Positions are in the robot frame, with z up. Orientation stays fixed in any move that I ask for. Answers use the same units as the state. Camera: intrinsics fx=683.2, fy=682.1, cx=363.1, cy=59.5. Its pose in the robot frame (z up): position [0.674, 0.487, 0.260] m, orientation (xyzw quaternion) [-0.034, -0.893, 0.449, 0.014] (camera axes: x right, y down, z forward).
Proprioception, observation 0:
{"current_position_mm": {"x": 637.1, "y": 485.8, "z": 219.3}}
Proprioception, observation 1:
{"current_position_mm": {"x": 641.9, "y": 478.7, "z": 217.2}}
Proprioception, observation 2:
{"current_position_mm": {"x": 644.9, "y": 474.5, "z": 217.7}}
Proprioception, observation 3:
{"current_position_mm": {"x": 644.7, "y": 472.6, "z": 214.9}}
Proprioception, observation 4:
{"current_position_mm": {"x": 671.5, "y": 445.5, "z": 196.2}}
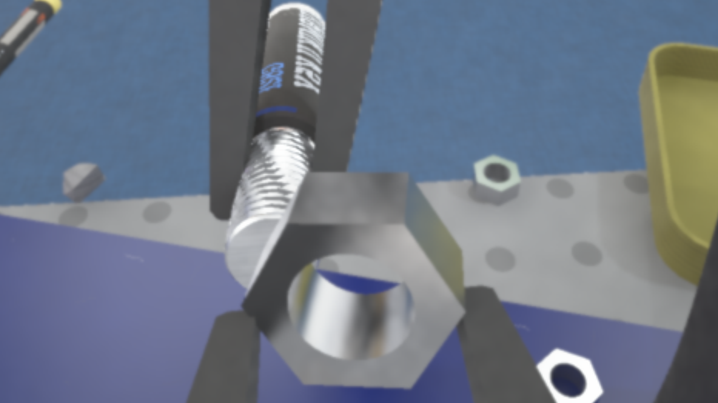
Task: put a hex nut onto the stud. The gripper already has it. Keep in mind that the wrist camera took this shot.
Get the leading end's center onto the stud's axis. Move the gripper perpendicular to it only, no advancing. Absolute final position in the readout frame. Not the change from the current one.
{"x": 682.1, "y": 446.9, "z": 192.1}
